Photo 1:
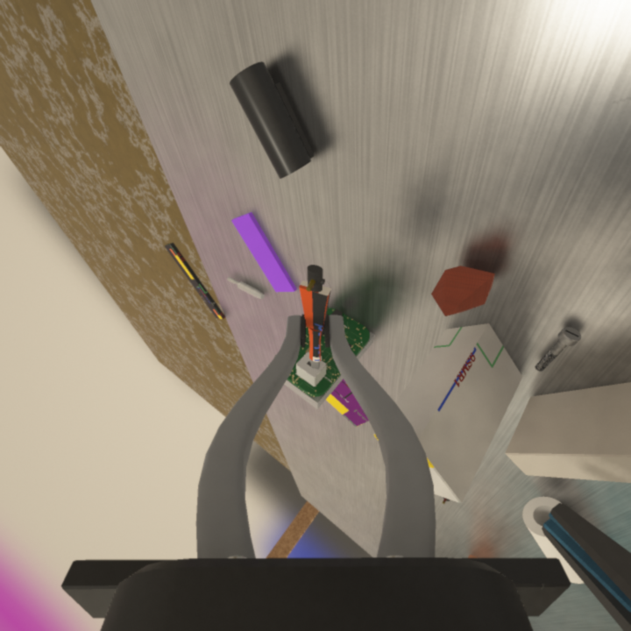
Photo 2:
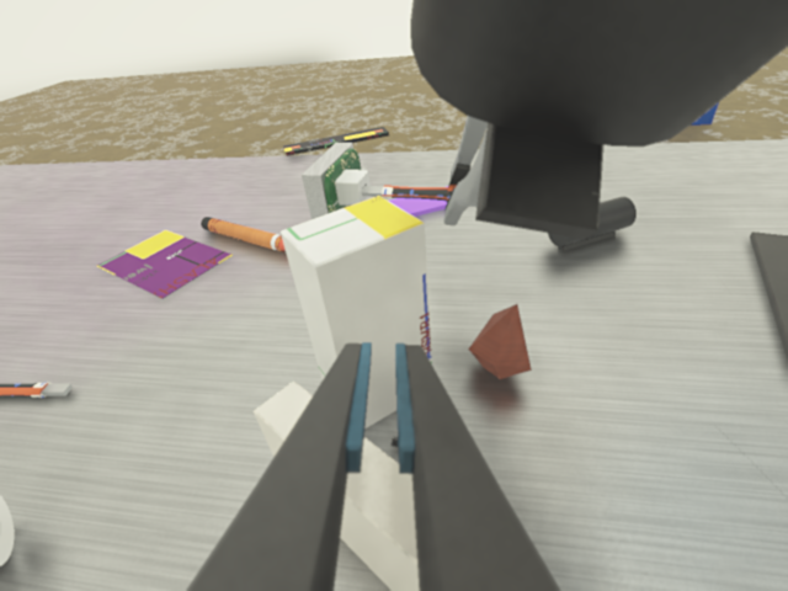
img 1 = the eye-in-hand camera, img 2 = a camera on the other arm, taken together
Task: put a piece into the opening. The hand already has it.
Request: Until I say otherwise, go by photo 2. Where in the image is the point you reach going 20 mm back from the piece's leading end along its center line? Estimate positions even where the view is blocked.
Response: x=402, y=192
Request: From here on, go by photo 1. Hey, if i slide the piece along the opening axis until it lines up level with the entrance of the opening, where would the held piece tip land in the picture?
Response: x=315, y=367
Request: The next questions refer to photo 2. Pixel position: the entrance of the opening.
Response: x=364, y=188
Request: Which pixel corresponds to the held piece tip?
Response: x=363, y=191
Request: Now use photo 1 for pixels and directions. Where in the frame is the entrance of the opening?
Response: x=311, y=364
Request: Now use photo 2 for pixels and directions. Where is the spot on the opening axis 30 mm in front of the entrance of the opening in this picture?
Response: x=423, y=190
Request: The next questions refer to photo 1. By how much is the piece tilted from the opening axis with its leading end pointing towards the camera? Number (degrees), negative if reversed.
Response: 0
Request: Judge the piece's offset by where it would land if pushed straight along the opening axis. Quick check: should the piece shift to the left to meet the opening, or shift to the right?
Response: It should shift to the left.
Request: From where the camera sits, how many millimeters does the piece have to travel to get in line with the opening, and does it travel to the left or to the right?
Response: 2.6 mm, to the left
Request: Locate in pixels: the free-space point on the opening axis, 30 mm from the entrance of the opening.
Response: x=310, y=337
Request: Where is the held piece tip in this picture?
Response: x=315, y=367
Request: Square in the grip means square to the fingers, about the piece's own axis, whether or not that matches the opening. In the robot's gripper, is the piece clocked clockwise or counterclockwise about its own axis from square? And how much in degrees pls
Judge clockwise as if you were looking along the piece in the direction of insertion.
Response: Unclear from this view: probably between 47 degrees clockwise and 13 degrees clockwise. A closer look or another angle would help.
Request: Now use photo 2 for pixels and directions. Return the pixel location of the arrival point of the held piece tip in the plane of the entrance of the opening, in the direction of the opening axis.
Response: x=362, y=191
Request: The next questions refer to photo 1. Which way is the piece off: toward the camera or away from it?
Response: Toward the camera, 2.0 mm.
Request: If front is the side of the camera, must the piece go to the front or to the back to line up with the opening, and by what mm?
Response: To the back, 2.0 mm.
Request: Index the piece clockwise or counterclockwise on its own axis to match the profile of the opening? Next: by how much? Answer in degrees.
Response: Can't tell exactly from this view: somewhere between 36 degrees clockwise and 2 degrees clockwise. A closer look or another angle would help.
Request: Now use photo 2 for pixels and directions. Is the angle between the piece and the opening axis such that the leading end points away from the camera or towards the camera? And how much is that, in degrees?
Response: 0 degrees
